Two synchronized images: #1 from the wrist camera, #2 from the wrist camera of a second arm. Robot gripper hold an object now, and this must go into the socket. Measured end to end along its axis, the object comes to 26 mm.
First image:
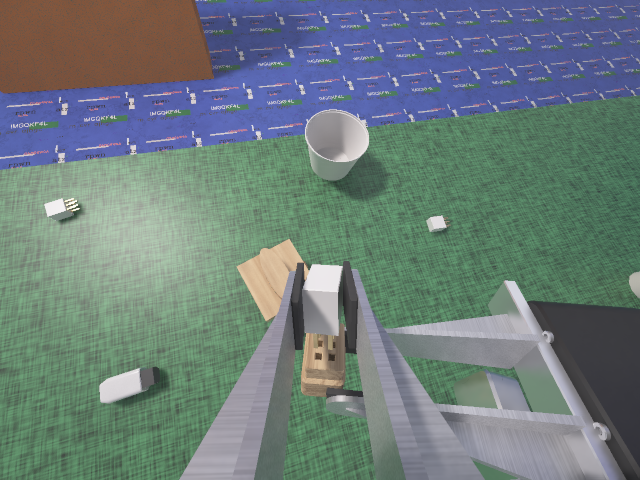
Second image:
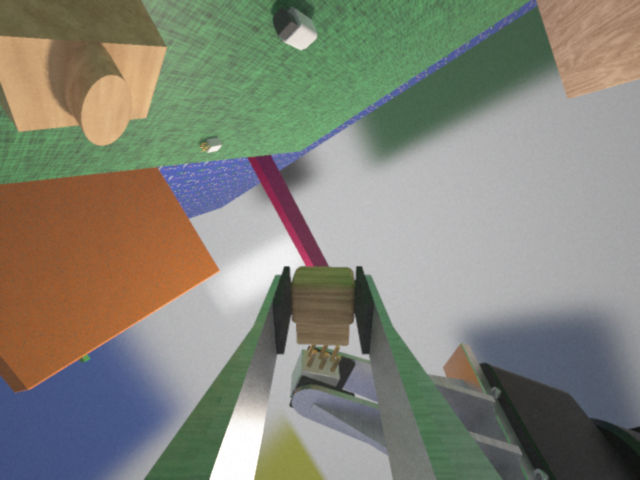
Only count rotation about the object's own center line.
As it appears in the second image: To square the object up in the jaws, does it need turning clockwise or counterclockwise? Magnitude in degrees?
Clockwise, 10 degrees
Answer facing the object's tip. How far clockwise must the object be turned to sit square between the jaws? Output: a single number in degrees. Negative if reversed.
10
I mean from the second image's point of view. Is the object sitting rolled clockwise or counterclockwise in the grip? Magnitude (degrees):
Counterclockwise, 10 degrees
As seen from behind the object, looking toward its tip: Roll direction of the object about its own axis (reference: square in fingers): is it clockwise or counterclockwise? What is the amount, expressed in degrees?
Clockwise, 10 degrees
